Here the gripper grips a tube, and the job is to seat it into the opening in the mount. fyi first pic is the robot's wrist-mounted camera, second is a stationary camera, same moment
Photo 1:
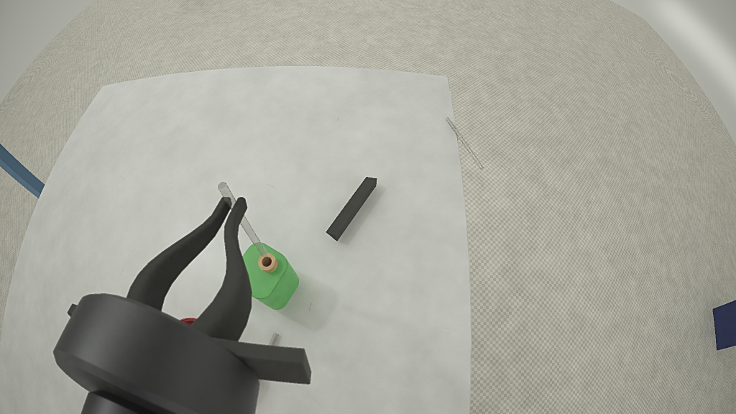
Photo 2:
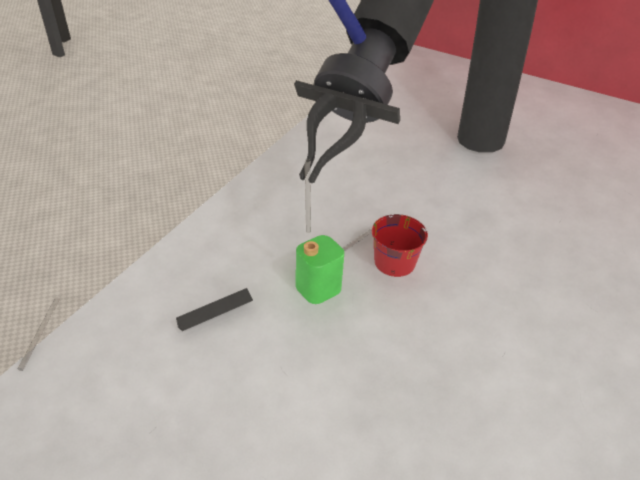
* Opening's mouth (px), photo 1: (266, 261)
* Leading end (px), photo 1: (264, 254)
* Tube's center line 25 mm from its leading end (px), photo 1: (255, 240)
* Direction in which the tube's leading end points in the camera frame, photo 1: [-0.04, 0.51, 0.86]
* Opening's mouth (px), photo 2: (311, 246)
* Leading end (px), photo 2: (308, 231)
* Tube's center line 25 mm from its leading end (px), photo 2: (308, 213)
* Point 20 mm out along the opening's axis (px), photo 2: (311, 231)
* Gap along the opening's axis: 19.4 mm
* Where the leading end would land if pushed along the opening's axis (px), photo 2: (308, 245)
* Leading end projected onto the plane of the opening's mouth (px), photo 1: (270, 261)
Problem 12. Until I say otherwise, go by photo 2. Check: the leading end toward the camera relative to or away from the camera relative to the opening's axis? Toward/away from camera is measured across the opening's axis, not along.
Away
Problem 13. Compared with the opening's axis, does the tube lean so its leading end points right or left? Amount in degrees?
2 degrees right
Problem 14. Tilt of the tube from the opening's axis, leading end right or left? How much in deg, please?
2 degrees right
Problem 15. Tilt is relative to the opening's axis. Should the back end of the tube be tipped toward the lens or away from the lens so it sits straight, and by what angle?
Away from the lens, 3°
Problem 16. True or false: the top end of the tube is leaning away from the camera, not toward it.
False
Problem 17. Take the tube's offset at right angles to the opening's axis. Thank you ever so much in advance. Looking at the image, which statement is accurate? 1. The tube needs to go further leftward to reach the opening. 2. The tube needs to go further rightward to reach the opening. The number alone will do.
2
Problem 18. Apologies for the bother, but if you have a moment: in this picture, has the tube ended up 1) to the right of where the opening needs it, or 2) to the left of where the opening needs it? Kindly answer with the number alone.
2
